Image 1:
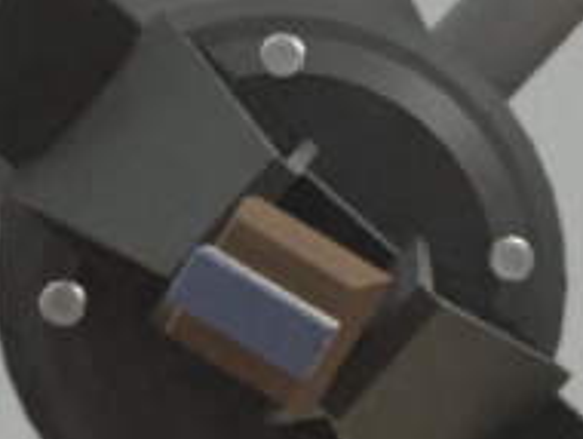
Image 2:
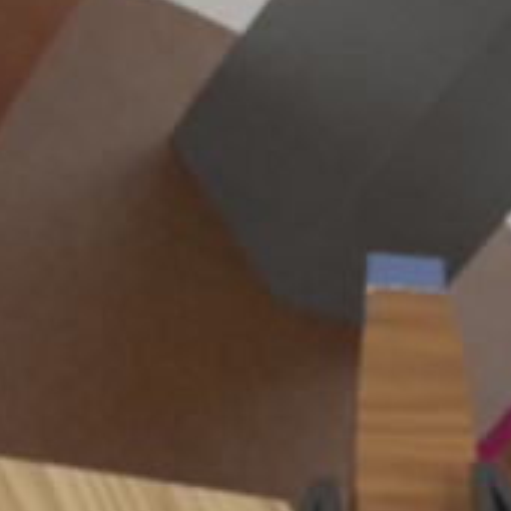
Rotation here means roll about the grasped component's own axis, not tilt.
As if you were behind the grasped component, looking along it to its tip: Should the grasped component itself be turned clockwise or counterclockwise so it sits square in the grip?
Counterclockwise
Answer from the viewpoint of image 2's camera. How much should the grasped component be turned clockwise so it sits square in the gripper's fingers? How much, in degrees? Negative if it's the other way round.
-11
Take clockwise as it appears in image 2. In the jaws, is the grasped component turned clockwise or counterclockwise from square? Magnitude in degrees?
11° clockwise
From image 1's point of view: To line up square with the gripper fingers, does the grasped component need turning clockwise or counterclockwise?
Clockwise
